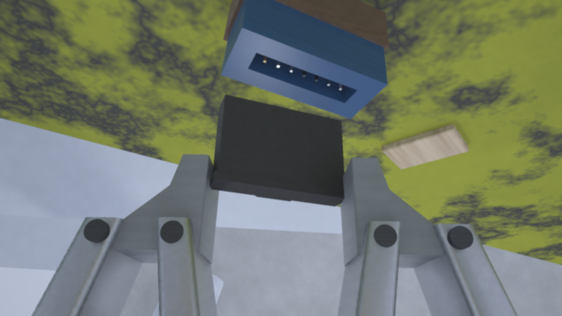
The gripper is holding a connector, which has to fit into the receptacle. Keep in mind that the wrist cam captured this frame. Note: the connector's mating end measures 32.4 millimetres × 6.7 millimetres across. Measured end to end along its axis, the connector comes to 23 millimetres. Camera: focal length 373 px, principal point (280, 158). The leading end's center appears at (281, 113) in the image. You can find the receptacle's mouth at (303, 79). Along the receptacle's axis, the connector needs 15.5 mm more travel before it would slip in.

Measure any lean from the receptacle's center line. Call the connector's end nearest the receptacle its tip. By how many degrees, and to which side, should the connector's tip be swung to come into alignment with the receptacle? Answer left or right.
3 degrees, right

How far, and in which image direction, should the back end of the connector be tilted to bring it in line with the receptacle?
3° to the left

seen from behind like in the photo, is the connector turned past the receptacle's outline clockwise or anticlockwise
anticlockwise

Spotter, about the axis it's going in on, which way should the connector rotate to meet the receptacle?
Clockwise

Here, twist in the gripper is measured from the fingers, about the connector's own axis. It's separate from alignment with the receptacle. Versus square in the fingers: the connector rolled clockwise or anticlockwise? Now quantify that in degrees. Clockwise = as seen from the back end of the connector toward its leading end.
21 degrees clockwise

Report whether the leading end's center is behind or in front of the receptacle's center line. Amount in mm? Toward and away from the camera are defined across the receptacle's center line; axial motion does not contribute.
3.5 mm in front

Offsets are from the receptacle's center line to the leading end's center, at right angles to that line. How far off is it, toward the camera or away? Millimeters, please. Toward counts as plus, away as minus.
+3.5 mm

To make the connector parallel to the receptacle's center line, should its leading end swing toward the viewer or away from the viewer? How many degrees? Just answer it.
6 degrees away
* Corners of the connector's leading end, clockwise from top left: (225, 93), (341, 119), (329, 130), (219, 107)
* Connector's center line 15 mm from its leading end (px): (280, 165)
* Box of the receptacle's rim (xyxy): [247, 52, 357, 103]
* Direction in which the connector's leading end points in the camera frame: [0.02, -0.91, 0.41]
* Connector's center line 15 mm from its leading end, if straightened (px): (278, 162)
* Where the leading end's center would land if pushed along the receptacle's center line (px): (285, 70)
